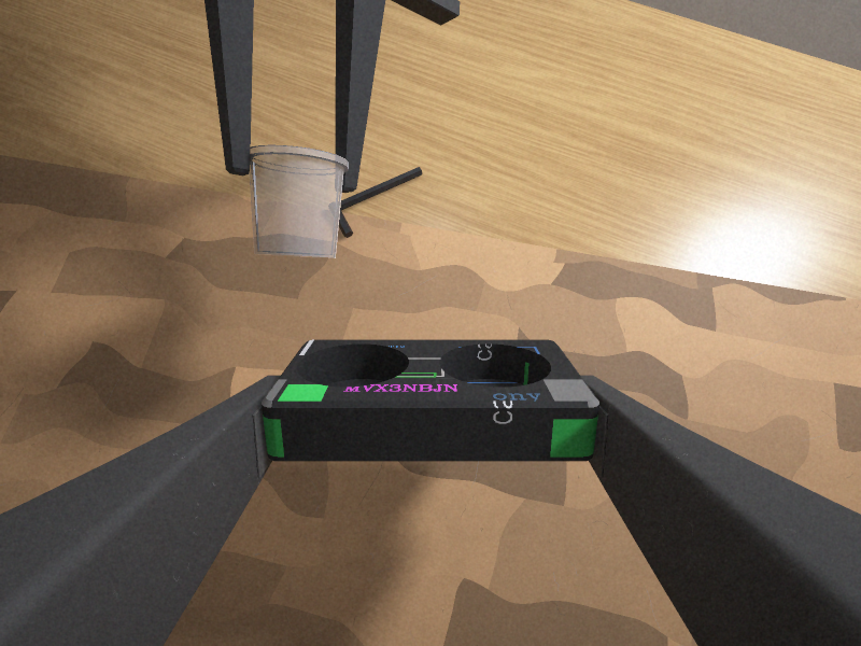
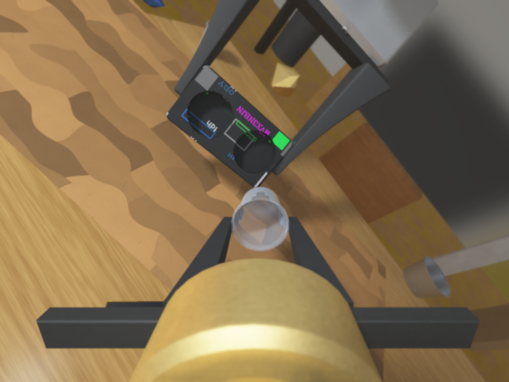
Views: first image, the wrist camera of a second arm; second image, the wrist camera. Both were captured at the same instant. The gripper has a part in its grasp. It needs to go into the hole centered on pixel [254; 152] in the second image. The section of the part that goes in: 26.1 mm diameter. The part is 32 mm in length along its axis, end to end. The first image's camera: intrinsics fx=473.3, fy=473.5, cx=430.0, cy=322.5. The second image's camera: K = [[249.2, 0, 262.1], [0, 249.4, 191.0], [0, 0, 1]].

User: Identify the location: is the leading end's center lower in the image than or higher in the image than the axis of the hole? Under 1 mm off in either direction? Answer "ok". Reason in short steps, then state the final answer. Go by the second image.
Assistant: Leading end at (260, 205), hole at (254, 152)
Gap along the axis ≈ 27.4 mm
Pushed straight in, it lands at (255, 196)
Its miss has a component of 44.3 px toward the bottom of the picture
Scale that way ≈ 1.28 px/mm
Offset = 44.3 / 1.28 = 34.6 mm
Answer: lower
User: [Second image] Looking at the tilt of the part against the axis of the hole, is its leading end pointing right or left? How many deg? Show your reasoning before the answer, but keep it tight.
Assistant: Leading end at (260, 205)
30 mm back along its center line: (260, 224)
If it were straight, that would be at (269, 218)
The difference has a component of 8.6 px left
At about 1.73 px/mm, that's 8.6 / 1.73 = 5.0 mm
Its tail end leans asin(5.0 / 30) = 10° that way, so its leading end points right
Answer: 10° right
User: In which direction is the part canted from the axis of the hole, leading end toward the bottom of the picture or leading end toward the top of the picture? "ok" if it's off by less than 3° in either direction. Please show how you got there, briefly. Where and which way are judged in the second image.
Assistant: Leading end at (260, 205)
30 mm back along its center line: (260, 224)
If it were straight, that would be at (269, 218)
The difference has a component of 6.1 px toward the bottom of the picture
At about 1.68 px/mm, that's 6.1 / 1.68 = 3.6 mm
Its tail end leans asin(3.6 / 30) = 7° that way, so its leading end points toward the top of the picture
Answer: up
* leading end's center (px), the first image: (295, 256)
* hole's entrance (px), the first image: (353, 363)
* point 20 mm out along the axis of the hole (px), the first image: (350, 298)
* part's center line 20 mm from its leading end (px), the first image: (296, 194)
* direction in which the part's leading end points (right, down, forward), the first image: [-0.05, 0.99, 0.11]
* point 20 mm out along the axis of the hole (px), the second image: (259, 153)
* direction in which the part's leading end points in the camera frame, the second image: [0.00, -0.31, 0.95]
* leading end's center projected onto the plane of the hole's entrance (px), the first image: (302, 333)
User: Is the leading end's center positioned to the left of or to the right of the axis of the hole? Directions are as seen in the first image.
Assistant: left
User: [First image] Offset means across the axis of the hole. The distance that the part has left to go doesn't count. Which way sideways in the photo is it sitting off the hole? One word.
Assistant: left
